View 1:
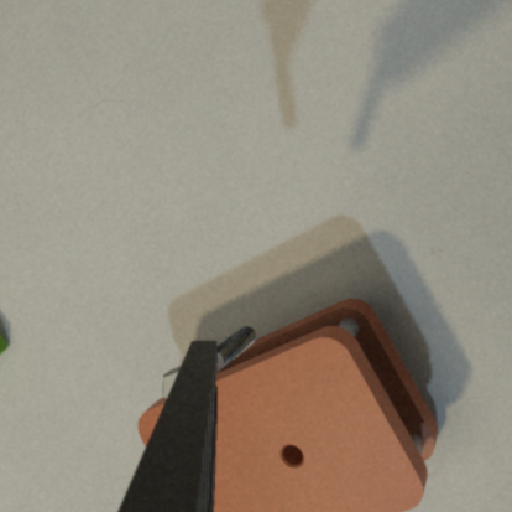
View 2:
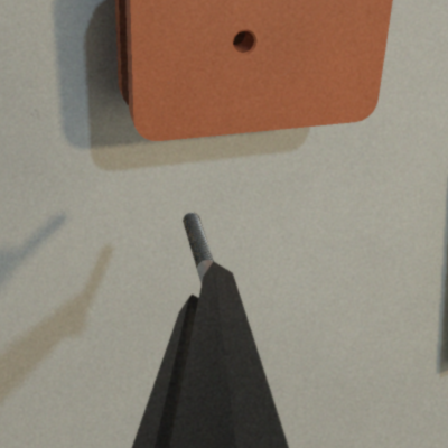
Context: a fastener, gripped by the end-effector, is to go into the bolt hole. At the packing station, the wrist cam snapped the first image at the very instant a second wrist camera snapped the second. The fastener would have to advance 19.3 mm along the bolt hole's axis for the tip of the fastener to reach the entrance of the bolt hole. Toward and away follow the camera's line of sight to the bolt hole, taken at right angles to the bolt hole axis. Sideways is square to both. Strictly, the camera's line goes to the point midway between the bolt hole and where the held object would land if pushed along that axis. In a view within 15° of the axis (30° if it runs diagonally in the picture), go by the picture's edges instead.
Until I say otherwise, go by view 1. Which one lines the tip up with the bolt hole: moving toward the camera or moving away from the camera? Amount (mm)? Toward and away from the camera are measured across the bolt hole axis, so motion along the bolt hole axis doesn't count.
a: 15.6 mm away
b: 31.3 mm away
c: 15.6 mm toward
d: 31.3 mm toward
b

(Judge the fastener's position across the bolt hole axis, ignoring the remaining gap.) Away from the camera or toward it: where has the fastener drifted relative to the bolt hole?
Toward it

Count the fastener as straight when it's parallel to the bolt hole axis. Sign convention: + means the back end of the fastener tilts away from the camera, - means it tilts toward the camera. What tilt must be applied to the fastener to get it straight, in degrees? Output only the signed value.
+5
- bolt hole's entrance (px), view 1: (292, 456)
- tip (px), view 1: (248, 334)
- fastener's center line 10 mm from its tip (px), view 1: (228, 349)
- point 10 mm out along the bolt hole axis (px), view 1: (278, 480)
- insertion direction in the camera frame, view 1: [0.38, -0.19, 0.90]
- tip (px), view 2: (191, 218)
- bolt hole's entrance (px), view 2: (244, 42)
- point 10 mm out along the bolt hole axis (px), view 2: (258, 54)
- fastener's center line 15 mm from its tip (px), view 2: (204, 262)
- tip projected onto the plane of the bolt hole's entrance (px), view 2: (172, 178)
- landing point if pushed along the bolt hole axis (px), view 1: (279, 302)

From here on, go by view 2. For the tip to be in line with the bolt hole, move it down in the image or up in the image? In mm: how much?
up, 34.2 mm

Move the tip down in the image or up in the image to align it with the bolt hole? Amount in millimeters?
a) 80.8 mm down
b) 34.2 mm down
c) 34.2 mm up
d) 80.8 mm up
c
